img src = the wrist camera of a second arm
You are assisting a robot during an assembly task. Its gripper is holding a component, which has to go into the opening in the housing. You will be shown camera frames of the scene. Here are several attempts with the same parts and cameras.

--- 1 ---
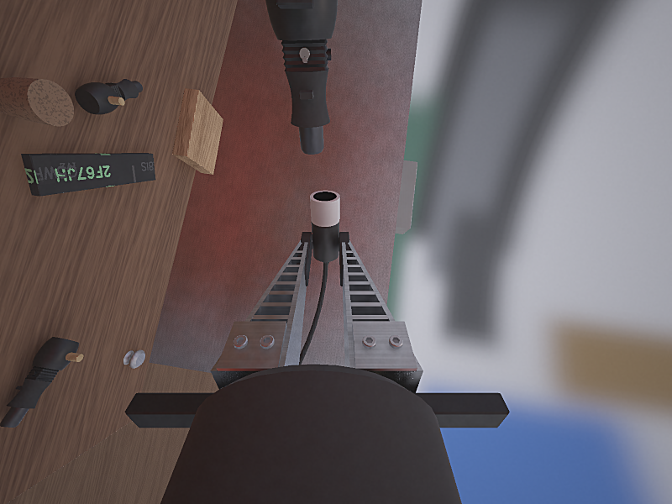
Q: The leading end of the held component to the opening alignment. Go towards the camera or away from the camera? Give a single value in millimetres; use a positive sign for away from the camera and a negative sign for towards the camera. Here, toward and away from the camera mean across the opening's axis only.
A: 0.6

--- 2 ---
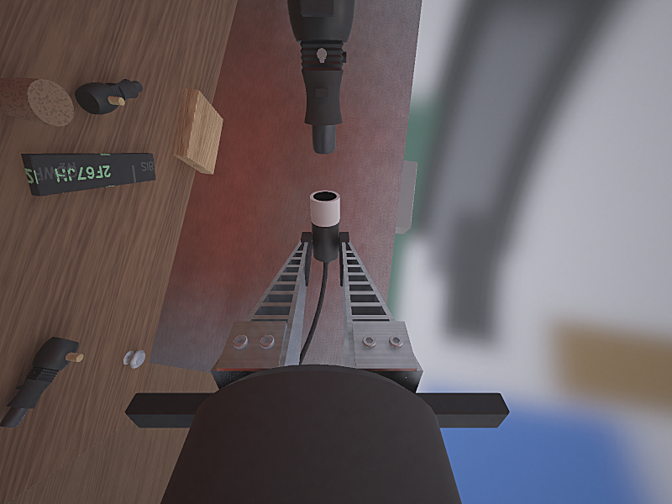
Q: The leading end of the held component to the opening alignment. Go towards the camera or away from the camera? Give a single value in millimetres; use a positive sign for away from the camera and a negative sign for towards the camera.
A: -0.7
